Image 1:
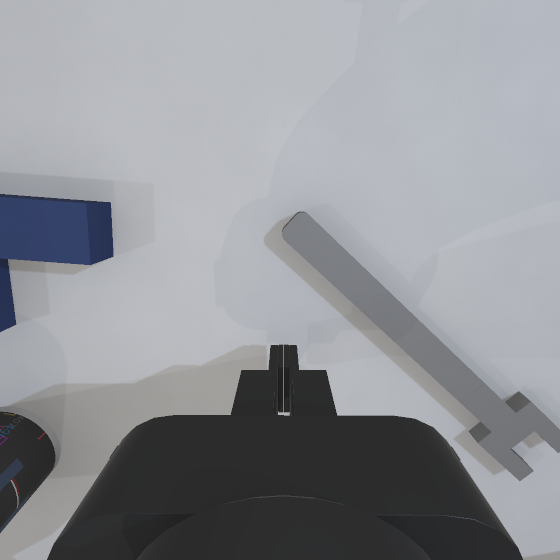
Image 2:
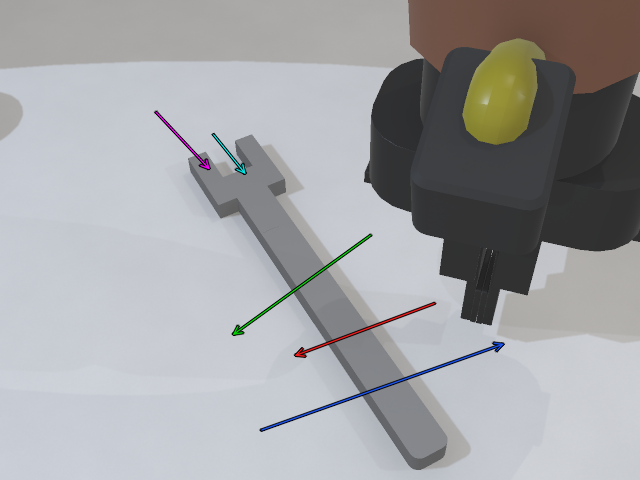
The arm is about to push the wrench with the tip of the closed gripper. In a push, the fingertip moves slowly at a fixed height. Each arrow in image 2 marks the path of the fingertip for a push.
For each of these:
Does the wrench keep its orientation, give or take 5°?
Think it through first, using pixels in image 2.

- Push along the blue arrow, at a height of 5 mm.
Center of mass: (301, 269)
Path: (261, 430) to (502, 344)
Looking along the push, its line passes 72 mm right of the center of mass.
Pushing on the right turns it counterclockwise.
Answer: No.
